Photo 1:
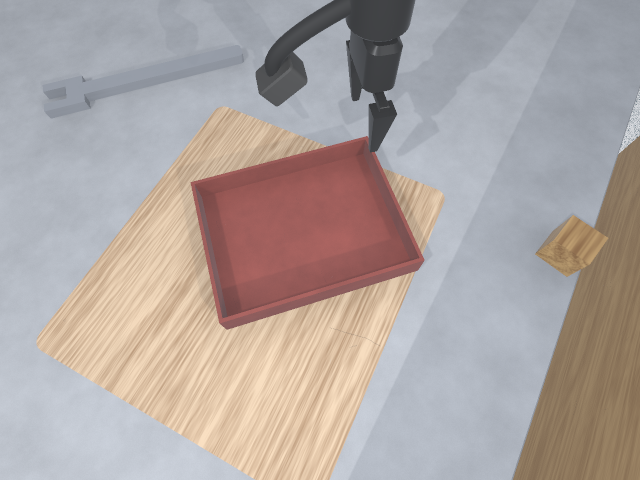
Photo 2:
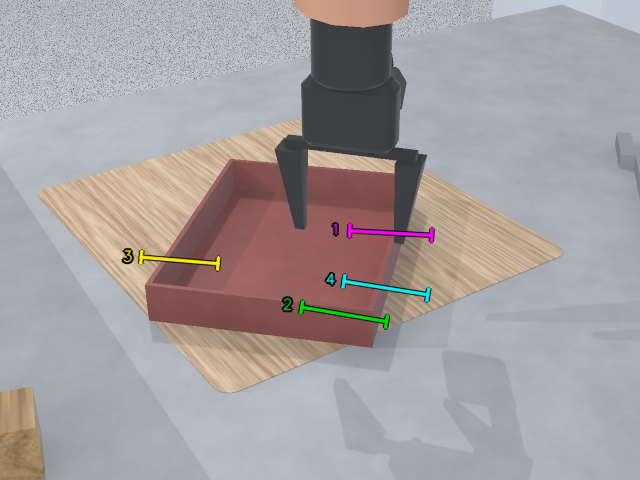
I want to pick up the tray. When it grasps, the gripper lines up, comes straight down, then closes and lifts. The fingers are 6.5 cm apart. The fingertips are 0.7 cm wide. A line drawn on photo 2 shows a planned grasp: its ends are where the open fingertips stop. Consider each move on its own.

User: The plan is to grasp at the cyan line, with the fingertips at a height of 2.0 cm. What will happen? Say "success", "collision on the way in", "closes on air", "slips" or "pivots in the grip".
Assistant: success

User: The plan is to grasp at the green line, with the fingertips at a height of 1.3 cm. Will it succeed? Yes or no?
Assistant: Yes

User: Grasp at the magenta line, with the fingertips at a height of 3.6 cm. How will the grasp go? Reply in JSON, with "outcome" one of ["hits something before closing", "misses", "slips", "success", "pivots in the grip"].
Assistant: {"outcome": "misses"}
